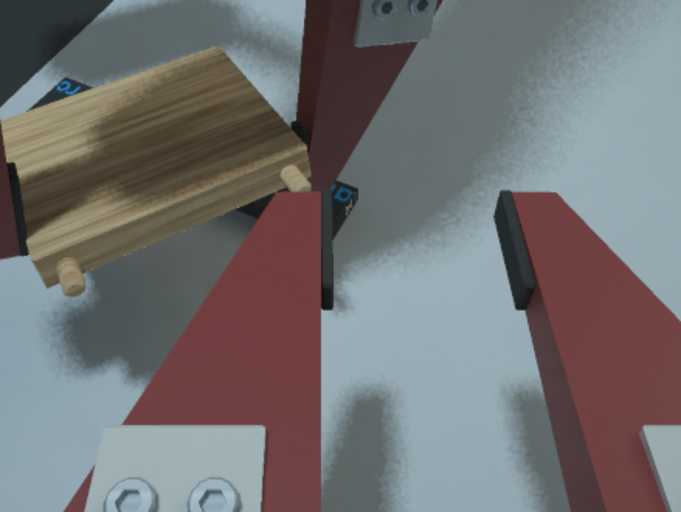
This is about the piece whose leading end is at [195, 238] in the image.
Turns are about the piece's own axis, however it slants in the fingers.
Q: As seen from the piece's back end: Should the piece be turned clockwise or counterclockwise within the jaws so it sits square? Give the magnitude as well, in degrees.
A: 15° counterclockwise

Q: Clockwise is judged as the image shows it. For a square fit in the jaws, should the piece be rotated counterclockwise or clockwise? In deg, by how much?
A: 15° clockwise

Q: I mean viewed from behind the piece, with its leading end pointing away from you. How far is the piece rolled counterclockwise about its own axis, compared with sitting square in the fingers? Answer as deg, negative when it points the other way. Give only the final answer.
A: -15

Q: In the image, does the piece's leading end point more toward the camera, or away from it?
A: toward

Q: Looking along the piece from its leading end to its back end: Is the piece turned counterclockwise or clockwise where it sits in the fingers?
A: counterclockwise
